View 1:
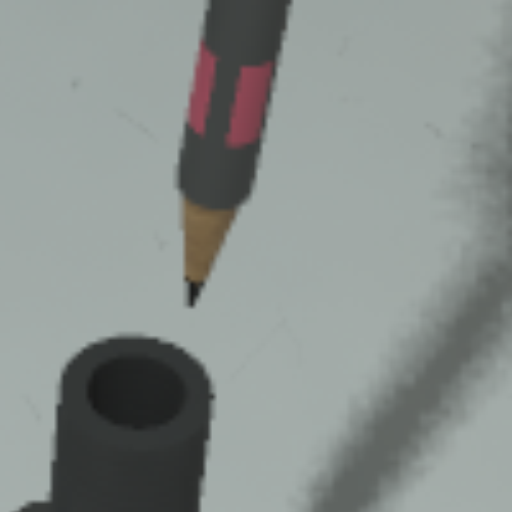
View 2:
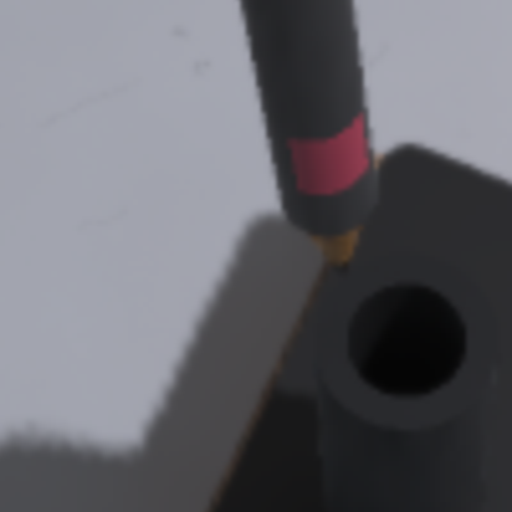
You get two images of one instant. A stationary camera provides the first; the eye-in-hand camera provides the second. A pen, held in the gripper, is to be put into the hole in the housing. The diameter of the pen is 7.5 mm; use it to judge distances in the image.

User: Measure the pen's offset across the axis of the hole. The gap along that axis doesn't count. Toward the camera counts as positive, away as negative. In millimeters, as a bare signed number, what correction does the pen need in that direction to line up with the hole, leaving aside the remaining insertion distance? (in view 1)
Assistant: 4.5
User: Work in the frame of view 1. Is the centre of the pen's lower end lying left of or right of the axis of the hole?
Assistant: right
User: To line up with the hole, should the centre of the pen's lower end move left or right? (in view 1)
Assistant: left
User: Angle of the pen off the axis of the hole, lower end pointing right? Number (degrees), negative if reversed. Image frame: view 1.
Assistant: -2.9
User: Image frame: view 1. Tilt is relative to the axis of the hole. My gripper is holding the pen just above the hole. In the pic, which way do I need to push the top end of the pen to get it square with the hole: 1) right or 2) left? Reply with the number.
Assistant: 2
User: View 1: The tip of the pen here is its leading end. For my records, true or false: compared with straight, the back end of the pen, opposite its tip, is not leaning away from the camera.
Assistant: False
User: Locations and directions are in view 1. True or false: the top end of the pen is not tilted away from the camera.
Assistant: False
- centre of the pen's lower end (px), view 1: [190, 304]
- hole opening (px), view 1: [136, 391]
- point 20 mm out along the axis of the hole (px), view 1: [152, 249]
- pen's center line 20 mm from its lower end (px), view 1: [219, 153]
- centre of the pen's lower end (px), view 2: [341, 269]
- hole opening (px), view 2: [406, 340]
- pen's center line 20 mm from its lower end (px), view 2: [325, 172]
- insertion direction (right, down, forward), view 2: [-0.05, 0.35, 0.94]
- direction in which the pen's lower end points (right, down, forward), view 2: [-0.01, 0.39, 0.92]
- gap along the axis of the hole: 8.5 mm
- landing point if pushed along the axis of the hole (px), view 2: [342, 303]
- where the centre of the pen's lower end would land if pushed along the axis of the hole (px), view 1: [183, 363]
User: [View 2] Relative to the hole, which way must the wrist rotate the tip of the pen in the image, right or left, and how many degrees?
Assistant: Left, 2.7 degrees
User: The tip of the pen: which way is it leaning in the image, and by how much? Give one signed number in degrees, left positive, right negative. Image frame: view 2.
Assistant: -2.7°
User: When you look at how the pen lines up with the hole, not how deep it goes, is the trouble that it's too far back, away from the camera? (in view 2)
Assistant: Yes
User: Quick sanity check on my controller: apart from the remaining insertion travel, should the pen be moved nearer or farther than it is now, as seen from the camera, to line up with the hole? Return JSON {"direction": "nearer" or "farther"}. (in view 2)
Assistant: {"direction": "nearer"}
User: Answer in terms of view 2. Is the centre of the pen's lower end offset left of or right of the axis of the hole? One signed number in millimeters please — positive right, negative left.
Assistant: -5.3
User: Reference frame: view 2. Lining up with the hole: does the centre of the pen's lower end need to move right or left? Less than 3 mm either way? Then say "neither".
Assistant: right
